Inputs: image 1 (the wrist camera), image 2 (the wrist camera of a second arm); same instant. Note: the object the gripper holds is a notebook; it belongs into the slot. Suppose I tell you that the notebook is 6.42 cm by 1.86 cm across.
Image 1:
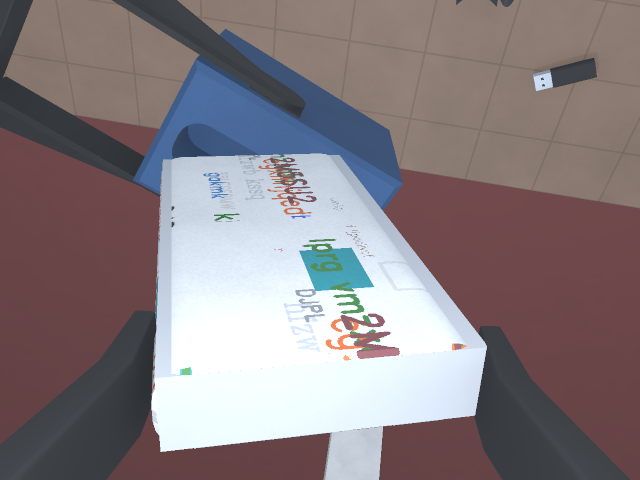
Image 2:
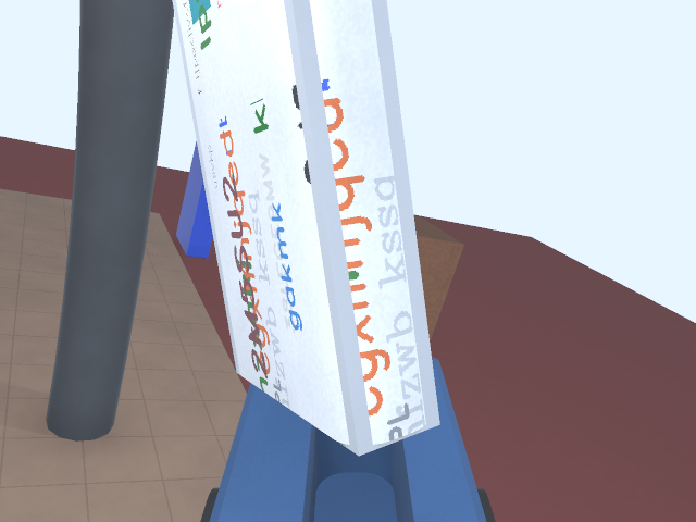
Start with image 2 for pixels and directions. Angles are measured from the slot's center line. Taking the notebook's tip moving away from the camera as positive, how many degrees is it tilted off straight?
-10.4°
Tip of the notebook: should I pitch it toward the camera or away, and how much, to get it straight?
Away, 10.4°
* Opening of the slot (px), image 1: (253, 182)
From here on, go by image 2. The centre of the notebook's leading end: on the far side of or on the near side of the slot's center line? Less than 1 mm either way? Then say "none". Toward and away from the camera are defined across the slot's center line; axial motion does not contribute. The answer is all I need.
Near side
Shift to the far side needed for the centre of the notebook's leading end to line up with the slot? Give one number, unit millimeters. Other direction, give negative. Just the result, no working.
2.5
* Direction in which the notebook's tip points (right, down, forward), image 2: [0.14, 0.98, 0.14]
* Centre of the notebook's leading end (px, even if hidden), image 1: (252, 179)
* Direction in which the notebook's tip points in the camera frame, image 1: [-0.21, -0.41, 0.89]
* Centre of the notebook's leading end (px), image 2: (321, 394)
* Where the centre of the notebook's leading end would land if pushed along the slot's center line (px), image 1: (257, 162)
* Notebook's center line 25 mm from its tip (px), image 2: (303, 280)
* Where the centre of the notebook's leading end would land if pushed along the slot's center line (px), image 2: (322, 463)
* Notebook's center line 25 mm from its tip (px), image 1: (260, 204)
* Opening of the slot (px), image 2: (356, 456)
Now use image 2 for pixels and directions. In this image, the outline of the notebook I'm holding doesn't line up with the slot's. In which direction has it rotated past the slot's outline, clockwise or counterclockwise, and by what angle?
Counterclockwise, 29.3°.
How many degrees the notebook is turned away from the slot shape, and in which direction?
29.3° counterclockwise
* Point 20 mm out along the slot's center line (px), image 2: (357, 378)
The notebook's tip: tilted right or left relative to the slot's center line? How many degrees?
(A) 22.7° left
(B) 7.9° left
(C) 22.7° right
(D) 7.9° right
D
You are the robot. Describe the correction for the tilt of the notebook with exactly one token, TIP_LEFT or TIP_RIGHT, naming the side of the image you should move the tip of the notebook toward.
TIP_LEFT
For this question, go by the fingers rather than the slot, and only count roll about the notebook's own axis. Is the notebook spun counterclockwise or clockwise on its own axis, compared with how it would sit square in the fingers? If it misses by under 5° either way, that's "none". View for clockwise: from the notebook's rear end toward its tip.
none
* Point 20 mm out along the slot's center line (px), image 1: (247, 201)
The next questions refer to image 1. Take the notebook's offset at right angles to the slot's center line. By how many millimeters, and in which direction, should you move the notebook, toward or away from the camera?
8.1 mm away from the camera
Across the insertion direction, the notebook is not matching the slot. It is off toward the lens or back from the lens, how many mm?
Toward the lens, 8.1 mm.
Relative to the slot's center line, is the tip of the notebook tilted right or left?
Left
